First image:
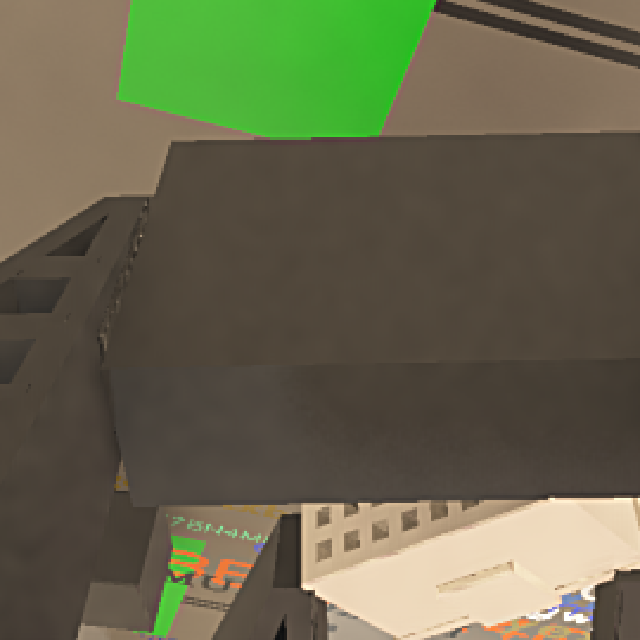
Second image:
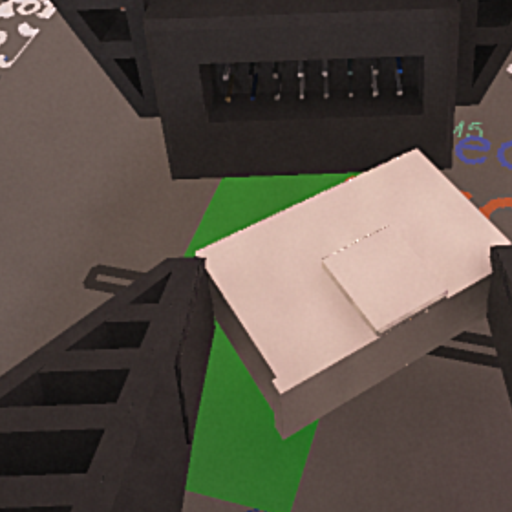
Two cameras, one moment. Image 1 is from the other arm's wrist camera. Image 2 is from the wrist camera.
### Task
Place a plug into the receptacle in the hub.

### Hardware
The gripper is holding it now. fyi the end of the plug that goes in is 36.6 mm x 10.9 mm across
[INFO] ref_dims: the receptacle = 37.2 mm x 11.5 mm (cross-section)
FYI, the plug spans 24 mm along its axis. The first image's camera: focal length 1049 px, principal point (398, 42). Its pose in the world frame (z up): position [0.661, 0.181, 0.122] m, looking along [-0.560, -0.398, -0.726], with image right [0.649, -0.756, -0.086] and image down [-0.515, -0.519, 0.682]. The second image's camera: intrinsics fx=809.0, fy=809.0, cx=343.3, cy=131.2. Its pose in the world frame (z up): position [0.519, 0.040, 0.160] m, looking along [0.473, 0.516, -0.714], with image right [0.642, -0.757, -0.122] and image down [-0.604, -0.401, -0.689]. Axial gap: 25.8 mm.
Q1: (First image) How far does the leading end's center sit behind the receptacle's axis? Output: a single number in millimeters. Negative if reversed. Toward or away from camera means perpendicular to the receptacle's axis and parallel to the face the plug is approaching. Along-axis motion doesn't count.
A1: 7.0
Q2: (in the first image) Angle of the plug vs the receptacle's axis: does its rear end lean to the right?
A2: yes
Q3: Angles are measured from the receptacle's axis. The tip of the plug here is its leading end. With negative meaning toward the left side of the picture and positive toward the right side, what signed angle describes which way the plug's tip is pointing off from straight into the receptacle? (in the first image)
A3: -31.7°
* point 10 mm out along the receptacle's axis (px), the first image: (424, 460)
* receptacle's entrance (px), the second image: (313, 89)
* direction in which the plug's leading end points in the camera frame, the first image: [-0.54, -0.61, -0.58]
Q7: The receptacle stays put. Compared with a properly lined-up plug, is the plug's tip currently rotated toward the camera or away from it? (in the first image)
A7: The tip is rotated 13.0° toward the camera.
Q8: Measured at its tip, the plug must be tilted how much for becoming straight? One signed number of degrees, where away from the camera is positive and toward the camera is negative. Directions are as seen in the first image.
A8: +13.0°
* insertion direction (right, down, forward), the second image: [-0.02, -0.55, 0.84]
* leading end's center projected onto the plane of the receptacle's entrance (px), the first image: (420, 344)
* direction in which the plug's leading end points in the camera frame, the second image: [-0.55, -0.59, 0.59]
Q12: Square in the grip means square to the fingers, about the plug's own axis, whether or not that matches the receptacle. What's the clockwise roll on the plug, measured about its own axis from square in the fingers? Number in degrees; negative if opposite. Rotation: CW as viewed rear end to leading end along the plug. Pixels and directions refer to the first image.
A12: 3.6
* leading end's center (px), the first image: (422, 497)
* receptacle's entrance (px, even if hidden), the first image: (423, 395)
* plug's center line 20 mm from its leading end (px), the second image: (392, 319)
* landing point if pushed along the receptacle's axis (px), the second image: (314, 125)
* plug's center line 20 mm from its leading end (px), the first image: (503, 551)
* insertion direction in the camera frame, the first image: [-0.02, -0.86, -0.51]
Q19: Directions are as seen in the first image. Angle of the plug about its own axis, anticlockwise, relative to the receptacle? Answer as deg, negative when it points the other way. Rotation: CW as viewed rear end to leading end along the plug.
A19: 0.0
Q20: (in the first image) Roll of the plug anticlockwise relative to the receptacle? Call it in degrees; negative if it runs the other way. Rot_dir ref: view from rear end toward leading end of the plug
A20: 0.0
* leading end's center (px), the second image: (312, 220)
